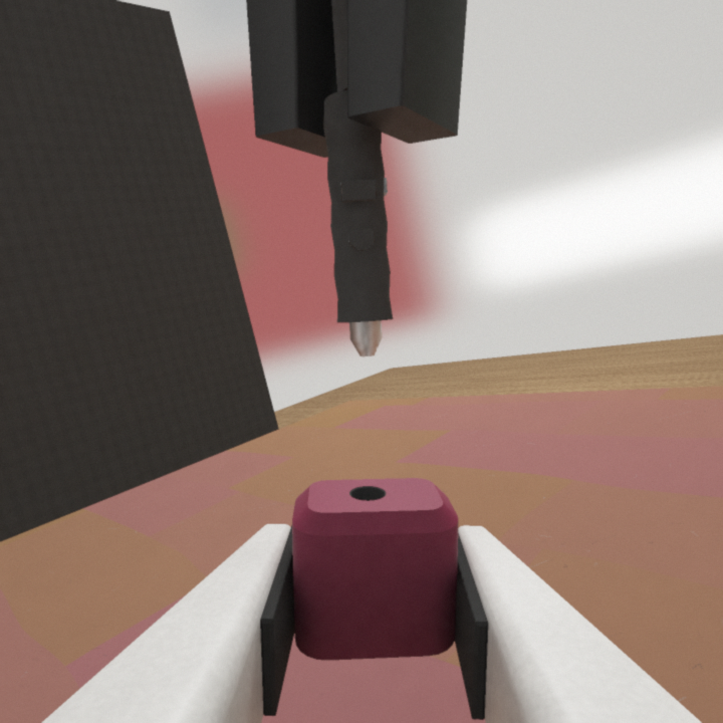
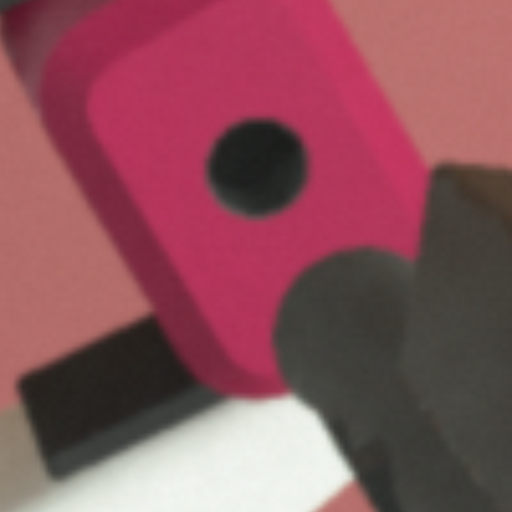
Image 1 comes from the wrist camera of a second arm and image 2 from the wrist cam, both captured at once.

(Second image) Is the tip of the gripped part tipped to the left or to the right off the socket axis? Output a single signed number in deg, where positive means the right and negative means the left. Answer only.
-1.1

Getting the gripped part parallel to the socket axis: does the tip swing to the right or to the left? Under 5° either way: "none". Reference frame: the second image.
none

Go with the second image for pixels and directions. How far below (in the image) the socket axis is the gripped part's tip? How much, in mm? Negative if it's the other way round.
0.5

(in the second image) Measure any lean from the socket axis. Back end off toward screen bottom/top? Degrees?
Toward screen top, 4.5°

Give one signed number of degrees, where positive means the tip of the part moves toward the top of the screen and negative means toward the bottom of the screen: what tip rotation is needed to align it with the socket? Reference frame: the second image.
4.5

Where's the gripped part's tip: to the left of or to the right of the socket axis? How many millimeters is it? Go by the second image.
1.0 mm left
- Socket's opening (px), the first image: [367, 493]
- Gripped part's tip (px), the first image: [367, 355]
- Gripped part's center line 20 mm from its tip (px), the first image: [358, 215]
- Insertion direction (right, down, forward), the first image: [0.00, 0.99, 0.16]
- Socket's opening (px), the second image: [257, 168]
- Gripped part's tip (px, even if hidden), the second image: [333, 307]
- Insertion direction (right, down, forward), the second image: [-0.02, -0.15, 0.99]
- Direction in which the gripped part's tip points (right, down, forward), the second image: [-0.04, -0.07, 1.00]
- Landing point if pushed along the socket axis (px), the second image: [238, 176]
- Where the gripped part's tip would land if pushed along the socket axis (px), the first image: [367, 496]

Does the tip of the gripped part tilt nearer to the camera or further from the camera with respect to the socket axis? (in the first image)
Nearer

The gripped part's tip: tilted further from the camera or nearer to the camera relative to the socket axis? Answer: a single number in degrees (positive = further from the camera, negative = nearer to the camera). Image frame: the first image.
-3.0
